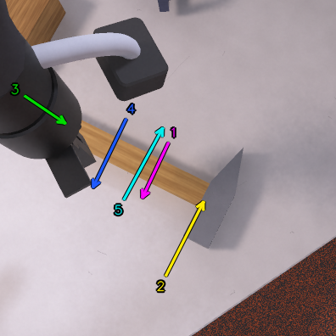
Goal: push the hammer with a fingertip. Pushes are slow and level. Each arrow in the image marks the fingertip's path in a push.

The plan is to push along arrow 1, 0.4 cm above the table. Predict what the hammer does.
It slides, and turns counterclockwise by about 40° (seen from above).

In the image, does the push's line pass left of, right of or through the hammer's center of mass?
Left of it

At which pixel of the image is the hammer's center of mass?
[205, 199]

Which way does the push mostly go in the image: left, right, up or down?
down

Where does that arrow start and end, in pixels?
From [168, 143] to [142, 197]
